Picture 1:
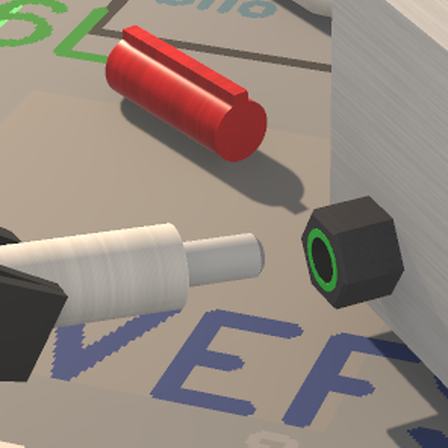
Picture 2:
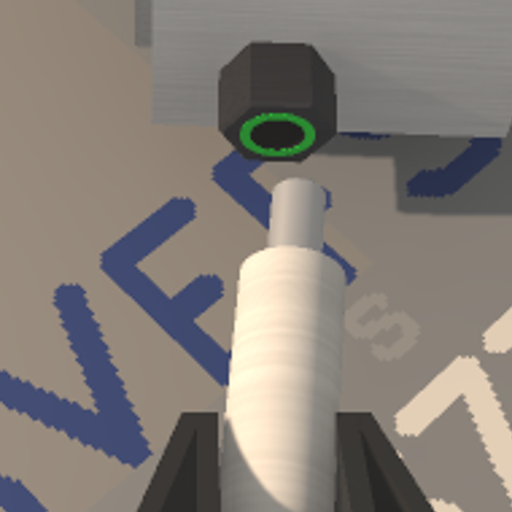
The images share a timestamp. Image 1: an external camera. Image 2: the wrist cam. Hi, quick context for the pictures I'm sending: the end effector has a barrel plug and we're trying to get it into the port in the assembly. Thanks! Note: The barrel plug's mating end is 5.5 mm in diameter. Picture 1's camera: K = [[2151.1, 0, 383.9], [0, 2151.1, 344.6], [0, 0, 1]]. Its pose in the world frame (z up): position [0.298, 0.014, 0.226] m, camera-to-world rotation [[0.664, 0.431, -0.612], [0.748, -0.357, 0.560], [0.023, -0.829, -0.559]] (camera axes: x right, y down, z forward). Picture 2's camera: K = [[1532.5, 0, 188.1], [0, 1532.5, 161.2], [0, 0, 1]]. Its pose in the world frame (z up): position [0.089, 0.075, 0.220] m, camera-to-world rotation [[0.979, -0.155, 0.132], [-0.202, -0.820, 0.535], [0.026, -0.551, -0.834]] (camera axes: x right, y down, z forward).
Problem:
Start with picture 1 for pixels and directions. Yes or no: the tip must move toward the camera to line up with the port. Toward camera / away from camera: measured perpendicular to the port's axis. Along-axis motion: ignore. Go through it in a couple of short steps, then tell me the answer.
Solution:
Picture 1: tip at [259, 254], port at [322, 260]
Picture 2: tip at [299, 188], port at [277, 134]
Let g be the gap along the axis, d the offset away from picture 1's camera, and s the offset downward in picture 1
s ≈ -2.7 mm
In picture 1 it looks 7.3 mm out along the axis: 0.92 g + 0.39 d = 7.3
In picture 2 it looks 2.3 mm across the axis (right is positive): -0.86 d + 0.5 s = 2.3
Solving: g = 9.7 mm, d = -4.2 mm
=> No

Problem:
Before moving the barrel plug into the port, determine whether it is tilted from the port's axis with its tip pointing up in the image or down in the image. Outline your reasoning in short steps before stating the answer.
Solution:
Tip at [259, 254]
20 mm back along its center line: [103, 276]
If it were straight, that would be at [107, 293]
The difference has a component of 17.2 px up in the image
At about 8.38 px/mm, that's 17.2 / 8.38 = 2.1 mm
Its tail end leans asin(2.1 / 20) = 6° that way, so its tip points down in the image
=> Down

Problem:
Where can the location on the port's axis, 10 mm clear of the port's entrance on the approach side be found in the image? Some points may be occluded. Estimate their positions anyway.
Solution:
[250, 278]

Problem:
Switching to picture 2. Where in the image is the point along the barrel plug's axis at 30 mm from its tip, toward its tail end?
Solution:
[279, 450]

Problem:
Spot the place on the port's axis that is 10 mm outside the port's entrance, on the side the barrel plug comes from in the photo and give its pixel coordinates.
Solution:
[277, 213]

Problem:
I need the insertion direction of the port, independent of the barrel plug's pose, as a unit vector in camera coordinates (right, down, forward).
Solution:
[0.03, -0.83, 0.55]

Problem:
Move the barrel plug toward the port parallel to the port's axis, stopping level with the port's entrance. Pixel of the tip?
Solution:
[298, 111]

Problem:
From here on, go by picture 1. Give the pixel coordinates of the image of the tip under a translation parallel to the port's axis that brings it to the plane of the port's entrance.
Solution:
[329, 236]

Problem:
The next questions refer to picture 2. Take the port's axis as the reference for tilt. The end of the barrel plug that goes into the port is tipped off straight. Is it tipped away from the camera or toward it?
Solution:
away

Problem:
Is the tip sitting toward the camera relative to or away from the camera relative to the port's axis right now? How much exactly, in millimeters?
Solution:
Toward, 4.4 mm
